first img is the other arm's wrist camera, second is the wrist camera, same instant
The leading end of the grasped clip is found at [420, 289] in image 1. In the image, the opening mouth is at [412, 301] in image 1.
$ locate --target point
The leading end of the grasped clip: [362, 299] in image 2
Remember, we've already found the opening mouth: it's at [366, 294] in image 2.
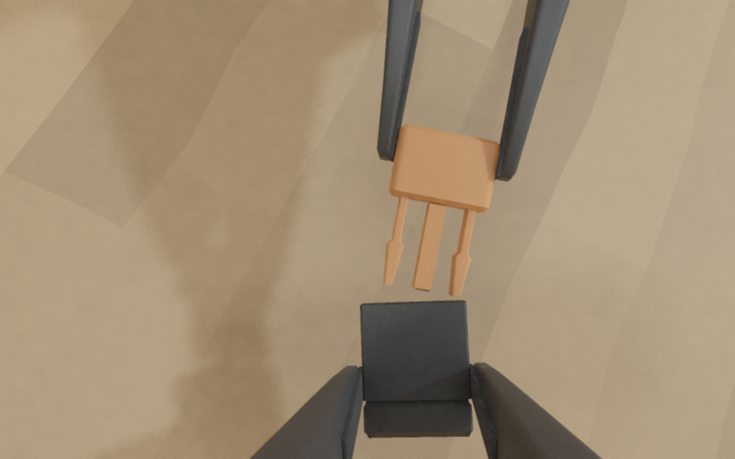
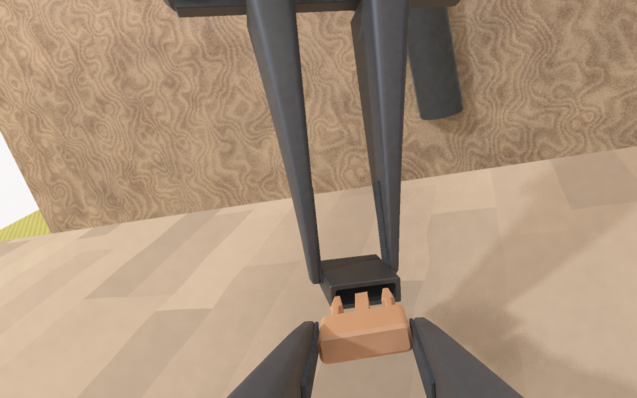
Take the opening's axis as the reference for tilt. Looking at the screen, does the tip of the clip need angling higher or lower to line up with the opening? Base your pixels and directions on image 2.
Higher

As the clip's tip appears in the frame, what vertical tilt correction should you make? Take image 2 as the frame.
Tip tilted up

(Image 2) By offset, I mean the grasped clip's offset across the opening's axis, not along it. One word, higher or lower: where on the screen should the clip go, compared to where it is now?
higher

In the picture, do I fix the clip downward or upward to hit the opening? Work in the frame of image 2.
Fix it upward in the picture.

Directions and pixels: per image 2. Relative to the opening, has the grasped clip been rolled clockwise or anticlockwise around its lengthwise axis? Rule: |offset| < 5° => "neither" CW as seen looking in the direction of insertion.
Anticlockwise

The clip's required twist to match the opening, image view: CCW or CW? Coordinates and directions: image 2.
CW

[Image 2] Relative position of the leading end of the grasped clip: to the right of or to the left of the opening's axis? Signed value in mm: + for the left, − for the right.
+2.2

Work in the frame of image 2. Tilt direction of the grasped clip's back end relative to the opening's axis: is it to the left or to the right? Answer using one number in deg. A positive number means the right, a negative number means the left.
-13

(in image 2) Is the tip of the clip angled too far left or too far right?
Too far right

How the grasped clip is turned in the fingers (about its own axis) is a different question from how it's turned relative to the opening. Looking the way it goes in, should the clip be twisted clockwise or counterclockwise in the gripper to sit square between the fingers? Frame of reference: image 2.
It should be twisted clockwise in the gripper.

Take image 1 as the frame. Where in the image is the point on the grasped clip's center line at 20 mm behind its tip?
[435, 211]

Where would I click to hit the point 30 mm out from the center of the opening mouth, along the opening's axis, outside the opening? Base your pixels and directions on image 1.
[407, 184]

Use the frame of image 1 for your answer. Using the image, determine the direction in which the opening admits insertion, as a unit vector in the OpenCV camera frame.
[0.03, 0.99, -0.12]

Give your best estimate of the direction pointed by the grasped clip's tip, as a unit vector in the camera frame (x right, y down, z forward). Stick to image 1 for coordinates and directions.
[-0.19, 0.98, -0.02]

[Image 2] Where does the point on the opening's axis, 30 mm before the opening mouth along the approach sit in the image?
[392, 330]

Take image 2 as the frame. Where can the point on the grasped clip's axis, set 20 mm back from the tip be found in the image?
[363, 319]

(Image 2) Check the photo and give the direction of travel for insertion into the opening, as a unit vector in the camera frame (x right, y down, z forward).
[-0.16, -0.16, 0.97]

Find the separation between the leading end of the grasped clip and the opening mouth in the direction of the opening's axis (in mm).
2.9

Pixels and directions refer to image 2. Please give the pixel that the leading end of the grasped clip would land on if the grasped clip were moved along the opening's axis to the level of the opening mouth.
[360, 296]

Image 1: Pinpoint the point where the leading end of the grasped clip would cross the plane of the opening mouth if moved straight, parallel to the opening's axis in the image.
[421, 301]

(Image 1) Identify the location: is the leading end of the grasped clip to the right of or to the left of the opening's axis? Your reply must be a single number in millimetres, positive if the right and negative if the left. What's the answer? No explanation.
+2.2

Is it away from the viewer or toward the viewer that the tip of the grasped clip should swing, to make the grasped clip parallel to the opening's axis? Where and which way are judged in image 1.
Toward
